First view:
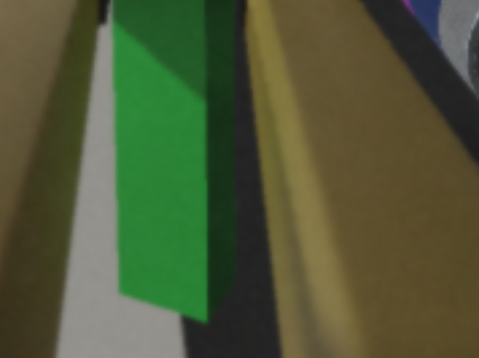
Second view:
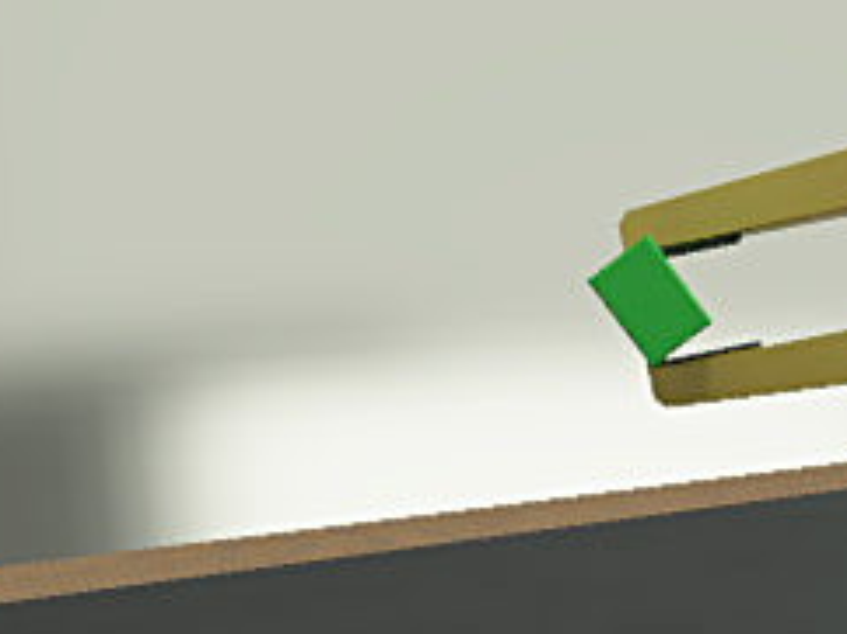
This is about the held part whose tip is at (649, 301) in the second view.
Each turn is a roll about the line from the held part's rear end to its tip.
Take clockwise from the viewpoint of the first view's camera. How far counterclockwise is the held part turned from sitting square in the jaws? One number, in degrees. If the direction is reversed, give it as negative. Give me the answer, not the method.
-25

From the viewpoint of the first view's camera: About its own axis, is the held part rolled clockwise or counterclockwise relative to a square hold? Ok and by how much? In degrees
Clockwise, 25°
